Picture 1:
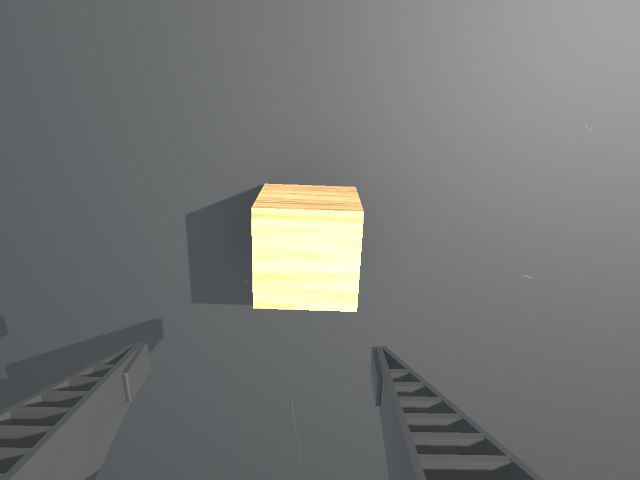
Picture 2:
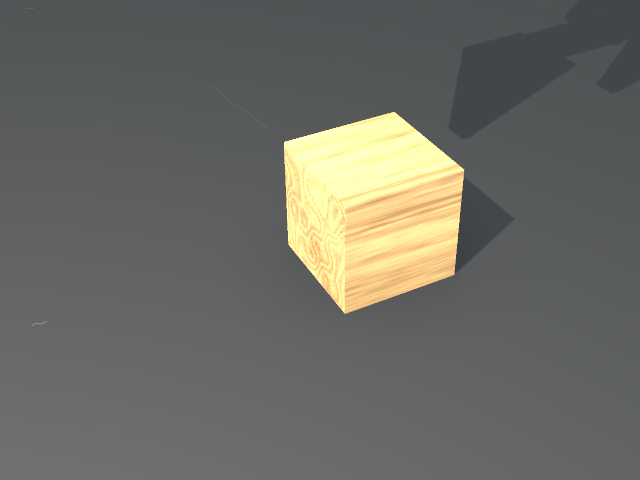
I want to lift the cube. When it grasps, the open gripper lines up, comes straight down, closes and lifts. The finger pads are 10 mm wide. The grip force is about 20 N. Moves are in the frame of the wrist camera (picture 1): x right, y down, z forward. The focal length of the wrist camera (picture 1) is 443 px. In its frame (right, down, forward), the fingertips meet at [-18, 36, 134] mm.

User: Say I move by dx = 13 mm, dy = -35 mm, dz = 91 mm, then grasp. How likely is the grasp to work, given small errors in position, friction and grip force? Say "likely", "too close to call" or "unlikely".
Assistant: likely

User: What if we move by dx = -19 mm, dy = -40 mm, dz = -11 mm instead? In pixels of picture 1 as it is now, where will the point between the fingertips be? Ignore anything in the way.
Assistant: [185, 223]

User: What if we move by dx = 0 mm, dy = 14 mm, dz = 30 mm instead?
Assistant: [271, 373]
